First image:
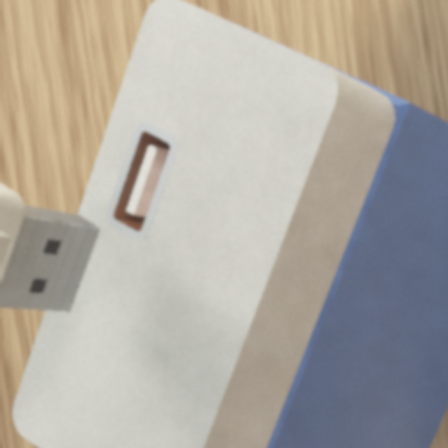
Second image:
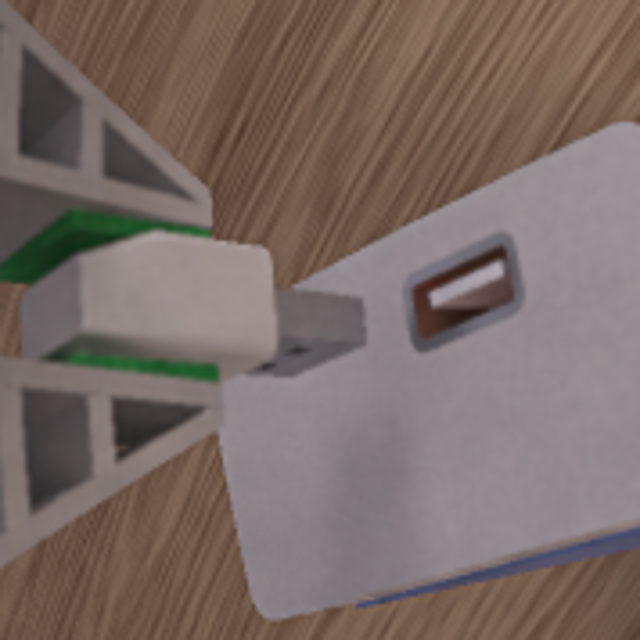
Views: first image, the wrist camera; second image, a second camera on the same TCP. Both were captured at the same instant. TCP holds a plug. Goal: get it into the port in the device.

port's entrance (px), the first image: [141, 181]
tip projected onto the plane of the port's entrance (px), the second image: [376, 338]
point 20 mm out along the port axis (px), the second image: [288, 289]
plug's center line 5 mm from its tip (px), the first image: [39, 259]
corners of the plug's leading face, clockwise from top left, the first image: [80, 214], [102, 228], [71, 313], [50, 297]
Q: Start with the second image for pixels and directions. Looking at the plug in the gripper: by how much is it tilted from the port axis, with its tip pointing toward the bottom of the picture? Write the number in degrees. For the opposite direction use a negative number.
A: +5
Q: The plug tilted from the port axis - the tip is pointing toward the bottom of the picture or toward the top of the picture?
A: down
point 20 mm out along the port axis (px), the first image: [2, 152]
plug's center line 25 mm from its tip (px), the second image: [95, 316]
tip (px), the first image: [75, 263]
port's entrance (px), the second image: [461, 293]
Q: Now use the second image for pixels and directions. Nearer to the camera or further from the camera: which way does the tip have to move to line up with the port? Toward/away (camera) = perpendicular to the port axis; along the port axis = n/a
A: nearer
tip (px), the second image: [326, 338]
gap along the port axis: 6.3 mm
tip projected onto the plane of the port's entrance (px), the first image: [115, 267]
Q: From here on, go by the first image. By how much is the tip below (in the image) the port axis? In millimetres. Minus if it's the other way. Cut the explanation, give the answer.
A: +11.9
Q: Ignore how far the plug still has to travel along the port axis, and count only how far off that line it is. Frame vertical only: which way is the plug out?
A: Toward the bottom
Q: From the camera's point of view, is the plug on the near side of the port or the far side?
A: The far side.
